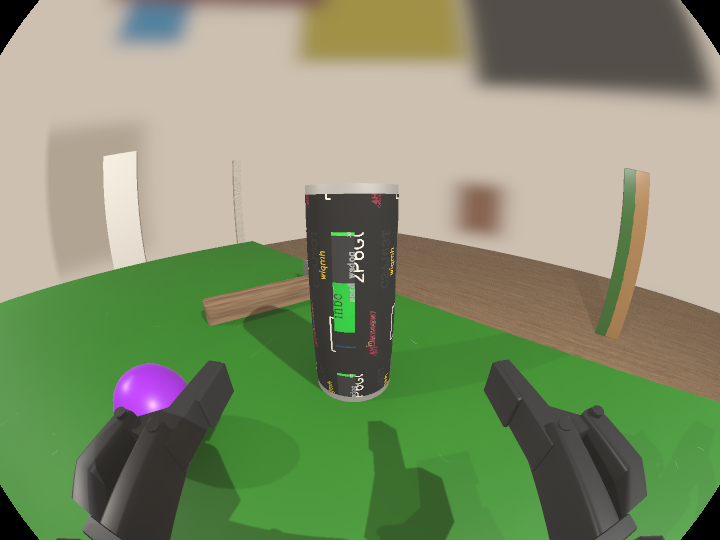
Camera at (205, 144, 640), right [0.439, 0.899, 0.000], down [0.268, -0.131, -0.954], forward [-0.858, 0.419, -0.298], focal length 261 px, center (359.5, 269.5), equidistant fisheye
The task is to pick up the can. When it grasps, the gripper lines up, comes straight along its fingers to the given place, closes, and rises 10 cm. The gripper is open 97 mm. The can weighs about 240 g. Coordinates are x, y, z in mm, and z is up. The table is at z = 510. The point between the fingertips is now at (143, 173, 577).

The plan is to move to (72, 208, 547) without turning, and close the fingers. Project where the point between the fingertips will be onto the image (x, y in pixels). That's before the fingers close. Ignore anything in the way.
(358, 337)

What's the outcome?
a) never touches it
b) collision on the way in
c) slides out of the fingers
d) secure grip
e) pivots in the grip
d
